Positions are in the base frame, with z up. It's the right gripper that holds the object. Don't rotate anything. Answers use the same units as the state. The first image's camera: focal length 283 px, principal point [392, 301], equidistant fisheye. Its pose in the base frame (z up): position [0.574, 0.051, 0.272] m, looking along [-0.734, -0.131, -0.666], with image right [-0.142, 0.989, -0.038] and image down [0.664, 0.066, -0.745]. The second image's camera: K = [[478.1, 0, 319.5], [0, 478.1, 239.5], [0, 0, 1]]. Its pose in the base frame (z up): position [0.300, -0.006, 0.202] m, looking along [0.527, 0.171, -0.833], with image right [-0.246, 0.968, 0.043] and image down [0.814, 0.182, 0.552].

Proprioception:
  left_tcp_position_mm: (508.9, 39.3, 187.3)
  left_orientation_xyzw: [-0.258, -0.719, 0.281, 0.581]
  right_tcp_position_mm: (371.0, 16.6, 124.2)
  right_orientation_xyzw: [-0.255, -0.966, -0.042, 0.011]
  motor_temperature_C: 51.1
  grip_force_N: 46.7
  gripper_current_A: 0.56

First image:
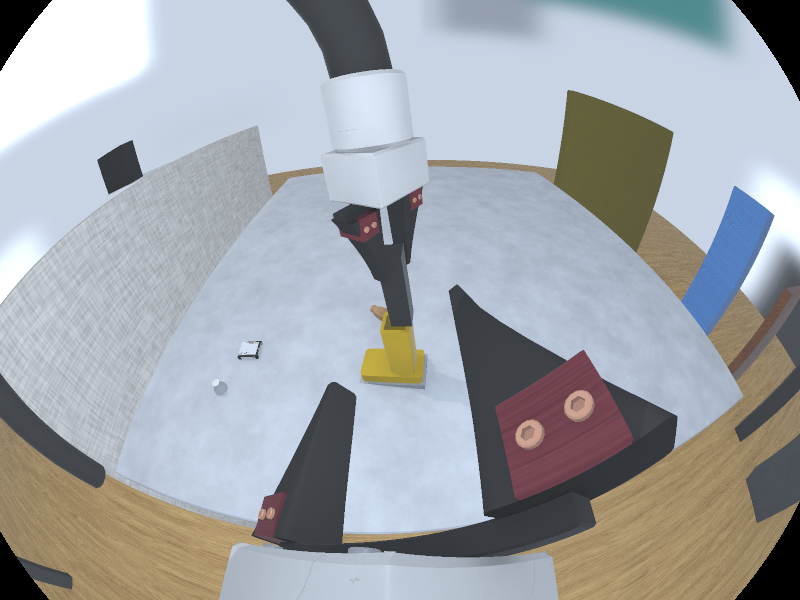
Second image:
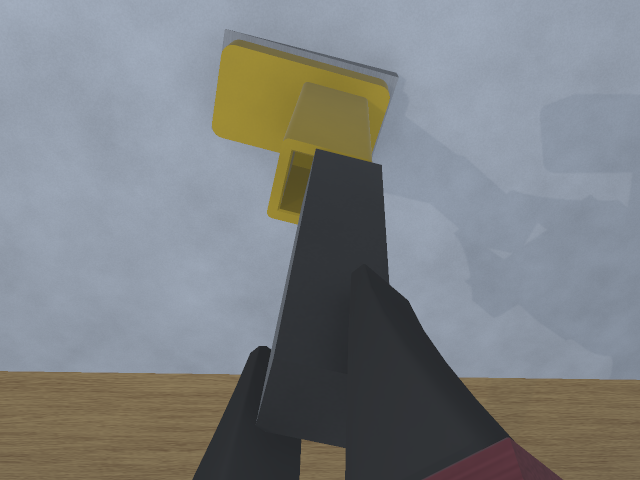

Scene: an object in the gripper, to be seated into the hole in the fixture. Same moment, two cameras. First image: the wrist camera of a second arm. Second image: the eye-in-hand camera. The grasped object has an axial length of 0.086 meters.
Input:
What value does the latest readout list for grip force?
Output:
46.7 N
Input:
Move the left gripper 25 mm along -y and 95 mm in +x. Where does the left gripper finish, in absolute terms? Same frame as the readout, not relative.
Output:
(603.9, 14.3, 187.3)
